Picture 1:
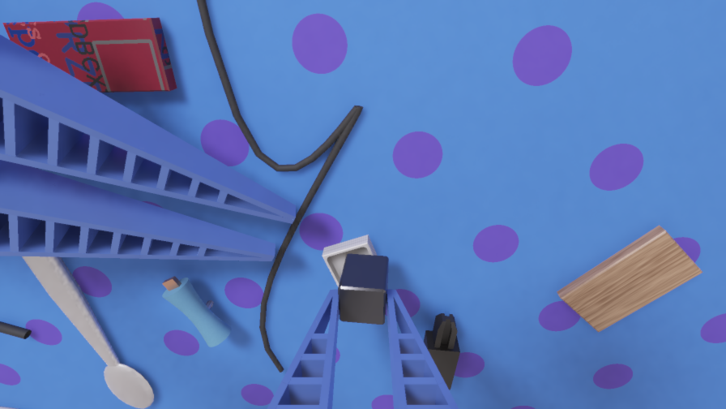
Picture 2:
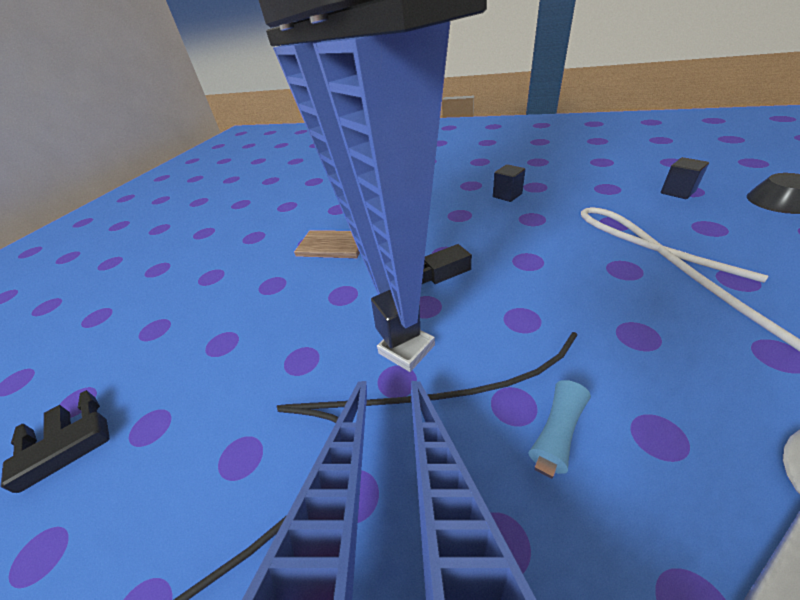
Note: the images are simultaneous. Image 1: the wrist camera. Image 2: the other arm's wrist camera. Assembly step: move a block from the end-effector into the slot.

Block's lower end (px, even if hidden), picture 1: (367, 270)
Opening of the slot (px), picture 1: (353, 268)
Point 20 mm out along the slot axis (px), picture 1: (349, 296)
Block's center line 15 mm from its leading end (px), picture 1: (363, 292)
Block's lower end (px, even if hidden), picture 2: (397, 331)
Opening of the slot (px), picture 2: (405, 340)
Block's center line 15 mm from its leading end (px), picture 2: (395, 312)
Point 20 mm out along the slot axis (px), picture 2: (402, 315)
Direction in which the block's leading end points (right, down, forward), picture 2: [0.08, 0.72, 0.69]
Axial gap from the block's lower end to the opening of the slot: 3 mm
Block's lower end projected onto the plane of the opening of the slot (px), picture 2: (398, 334)
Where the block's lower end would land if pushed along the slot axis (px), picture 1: (367, 267)
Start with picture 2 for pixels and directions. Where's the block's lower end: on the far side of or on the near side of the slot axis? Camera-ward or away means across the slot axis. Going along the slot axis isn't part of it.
Far side
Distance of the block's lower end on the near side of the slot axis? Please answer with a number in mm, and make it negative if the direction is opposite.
-6
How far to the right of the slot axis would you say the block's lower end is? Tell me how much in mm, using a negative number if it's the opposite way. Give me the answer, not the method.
-4
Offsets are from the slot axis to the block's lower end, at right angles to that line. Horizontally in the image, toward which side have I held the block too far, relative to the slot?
The left.
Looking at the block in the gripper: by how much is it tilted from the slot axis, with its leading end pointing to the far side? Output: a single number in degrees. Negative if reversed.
2.5
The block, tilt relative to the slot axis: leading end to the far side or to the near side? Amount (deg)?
2.5° to the far side
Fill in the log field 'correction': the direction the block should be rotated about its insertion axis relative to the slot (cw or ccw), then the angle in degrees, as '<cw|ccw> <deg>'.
ccw 21.0
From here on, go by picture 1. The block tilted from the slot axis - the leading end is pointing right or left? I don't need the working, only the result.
Right
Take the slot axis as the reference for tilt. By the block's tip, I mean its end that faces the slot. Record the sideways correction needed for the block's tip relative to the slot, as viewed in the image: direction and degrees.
Left, 3.1°
